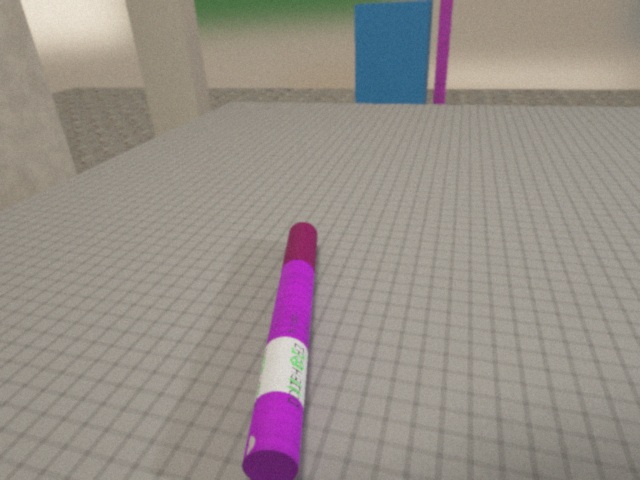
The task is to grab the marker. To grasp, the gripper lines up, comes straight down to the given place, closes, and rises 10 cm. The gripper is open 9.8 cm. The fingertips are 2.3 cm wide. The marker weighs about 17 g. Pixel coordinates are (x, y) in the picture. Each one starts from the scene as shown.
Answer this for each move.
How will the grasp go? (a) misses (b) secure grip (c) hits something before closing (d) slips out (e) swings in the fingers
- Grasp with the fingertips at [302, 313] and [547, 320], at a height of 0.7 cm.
c
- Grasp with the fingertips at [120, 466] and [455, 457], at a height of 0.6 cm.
b
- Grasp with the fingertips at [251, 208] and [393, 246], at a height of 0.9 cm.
d
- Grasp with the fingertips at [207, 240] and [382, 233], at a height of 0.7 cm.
b
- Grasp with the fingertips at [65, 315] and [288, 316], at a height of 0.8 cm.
c
